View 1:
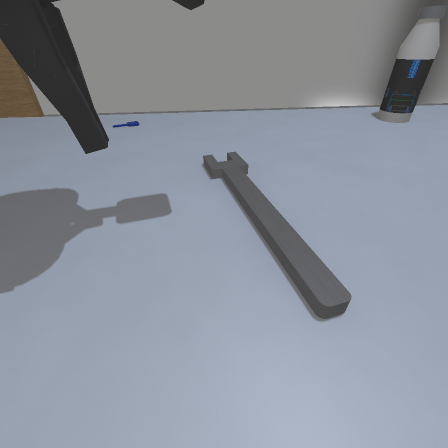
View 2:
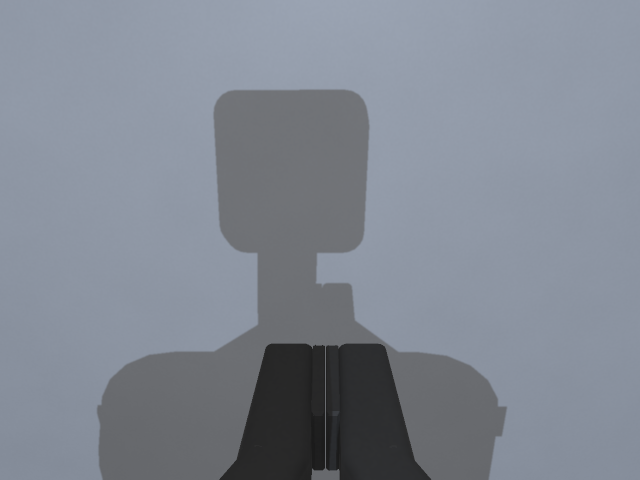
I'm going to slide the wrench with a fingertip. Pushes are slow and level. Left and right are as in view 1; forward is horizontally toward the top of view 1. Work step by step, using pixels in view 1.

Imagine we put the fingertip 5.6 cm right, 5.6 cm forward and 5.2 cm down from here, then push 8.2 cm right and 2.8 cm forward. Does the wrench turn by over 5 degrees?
Center of mass: (250, 197)
Path: (195, 178) to (274, 166)
Looking along the push, its line passes 5.2 cm left of the center of mass.
Pushing on the left turns it clockwise.
Answer: Yes.
